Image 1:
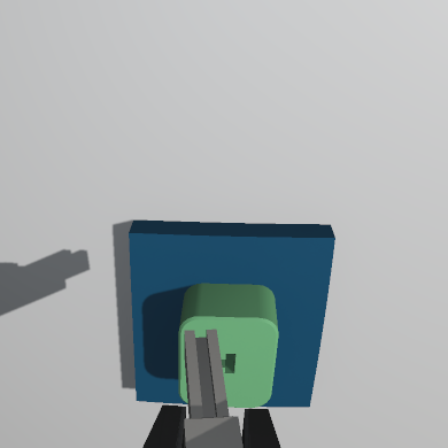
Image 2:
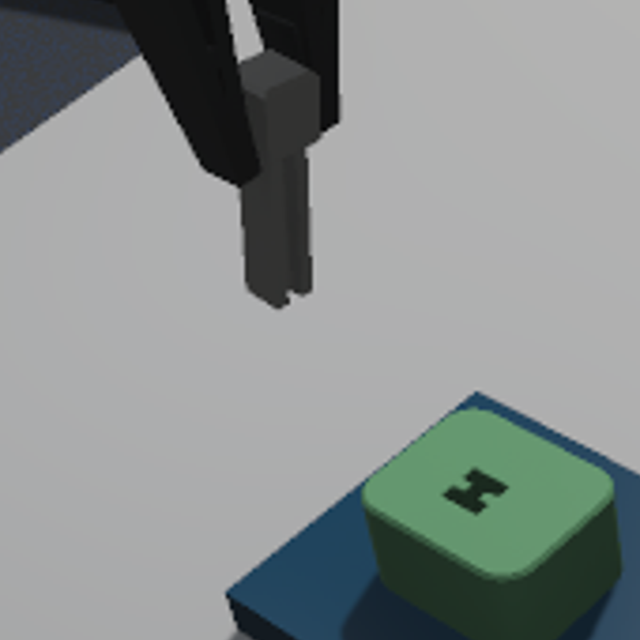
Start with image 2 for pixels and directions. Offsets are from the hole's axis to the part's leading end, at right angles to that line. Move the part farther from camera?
No
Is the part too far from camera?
Yes
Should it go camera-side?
Yes.
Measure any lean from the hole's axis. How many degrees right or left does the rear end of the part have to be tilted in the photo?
9° left.
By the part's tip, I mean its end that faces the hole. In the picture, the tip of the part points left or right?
left
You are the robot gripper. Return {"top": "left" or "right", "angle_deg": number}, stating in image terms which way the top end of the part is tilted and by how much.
{"top": "right", "angle_deg": 9}
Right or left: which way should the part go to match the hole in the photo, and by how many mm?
Right, 26 mm
